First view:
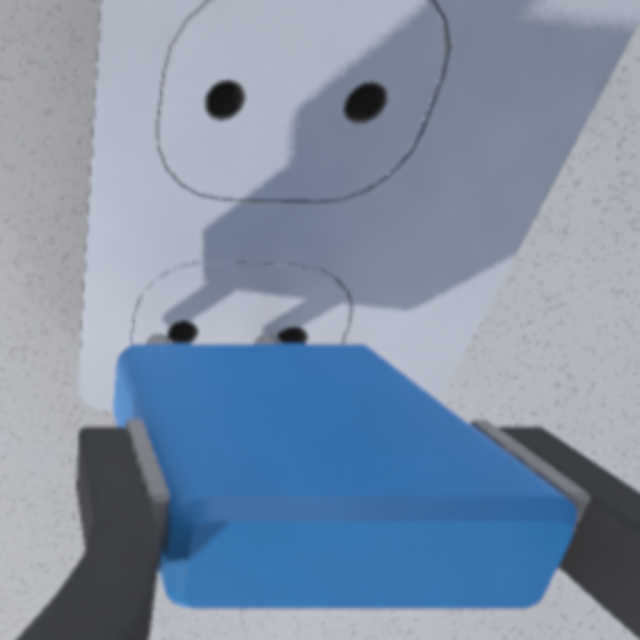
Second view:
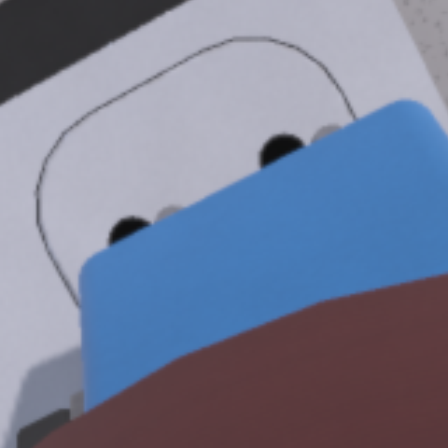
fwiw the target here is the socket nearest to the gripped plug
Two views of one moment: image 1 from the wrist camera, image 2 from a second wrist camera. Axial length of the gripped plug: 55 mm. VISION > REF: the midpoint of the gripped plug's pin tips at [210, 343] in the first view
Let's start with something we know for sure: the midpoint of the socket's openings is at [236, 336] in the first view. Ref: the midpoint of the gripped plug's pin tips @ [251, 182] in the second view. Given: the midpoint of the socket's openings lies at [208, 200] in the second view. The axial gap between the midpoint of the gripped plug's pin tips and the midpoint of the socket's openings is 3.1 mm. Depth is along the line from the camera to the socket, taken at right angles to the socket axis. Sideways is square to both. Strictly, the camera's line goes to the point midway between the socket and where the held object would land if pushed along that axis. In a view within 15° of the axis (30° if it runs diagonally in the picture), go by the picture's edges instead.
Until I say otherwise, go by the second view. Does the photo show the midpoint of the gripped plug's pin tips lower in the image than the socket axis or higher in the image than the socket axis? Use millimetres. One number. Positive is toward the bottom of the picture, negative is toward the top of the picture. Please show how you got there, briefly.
Tip at [251, 182], socket at [208, 200]
Gap along the axis ≈ 3.1 mm
Pushed straight in, it lands at [248, 180]
Its miss has a component of 19.7 px toward the top of the picture
Scale that way ≈ 9.01 px/mm
Offset = 19.7 / 9.01 = 2.2 mm
So: -2.2
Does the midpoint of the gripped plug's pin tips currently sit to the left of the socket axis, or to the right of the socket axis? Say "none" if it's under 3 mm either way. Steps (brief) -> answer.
Tip at [251, 182], socket at [208, 200]
Gap along the axis ≈ 3.1 mm
Pushed straight in, it lands at [248, 180]
Its miss has a component of 39.4 px to the right
Scale that way ≈ 8.99 px/mm
Offset = 39.4 / 8.99 = 4.4 mm
So: Right
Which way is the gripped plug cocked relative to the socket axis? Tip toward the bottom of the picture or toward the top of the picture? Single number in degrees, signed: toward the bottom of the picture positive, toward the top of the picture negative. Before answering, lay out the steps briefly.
Tip at [251, 182]
30 mm back along its center line: [287, 290]
If it were straight, that would be at [288, 206]
The difference has a component of 85.0 px toward the bottom of the picture
At about 10.81 px/mm, that's 85.0 / 10.81 = 7.9 mm
Its back end leans asin(7.9 / 30) = 15° that way, so its tip points toward the top of the picture
So: -15
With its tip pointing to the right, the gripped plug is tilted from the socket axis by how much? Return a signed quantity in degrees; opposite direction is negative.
0
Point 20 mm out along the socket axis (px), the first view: [256, 411]
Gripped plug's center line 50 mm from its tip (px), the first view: [346, 529]
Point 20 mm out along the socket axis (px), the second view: [225, 217]
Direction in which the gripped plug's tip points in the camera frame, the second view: [0.00, -0.44, 0.90]
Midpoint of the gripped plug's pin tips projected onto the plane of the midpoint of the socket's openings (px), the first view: [208, 333]
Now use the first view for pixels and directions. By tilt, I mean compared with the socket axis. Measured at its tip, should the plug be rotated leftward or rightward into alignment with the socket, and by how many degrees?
Rightward, 11°
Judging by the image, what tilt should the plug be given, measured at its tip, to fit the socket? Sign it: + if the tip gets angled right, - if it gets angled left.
11°
